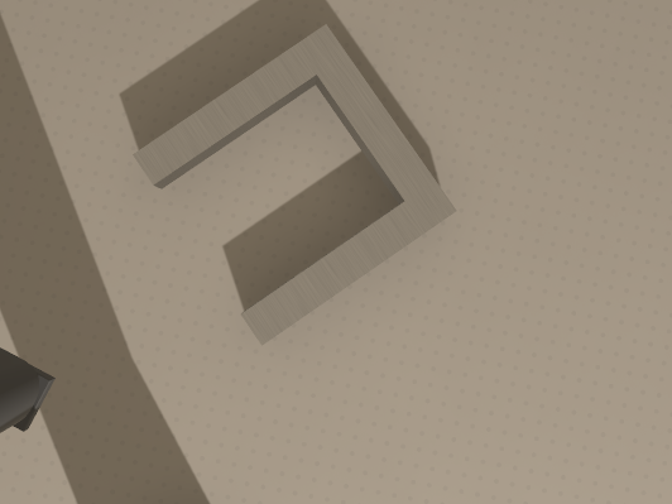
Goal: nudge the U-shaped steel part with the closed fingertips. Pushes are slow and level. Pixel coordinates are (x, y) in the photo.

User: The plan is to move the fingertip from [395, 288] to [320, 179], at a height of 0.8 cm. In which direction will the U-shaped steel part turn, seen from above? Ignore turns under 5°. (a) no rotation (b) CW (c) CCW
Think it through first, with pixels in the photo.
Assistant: In the photo, it goes mostly up.
The center of mass is at [314, 171].
The push's line passes through the center of mass.
Pushing up, through the center of mass, slides it with almost no turn.
Answer: a
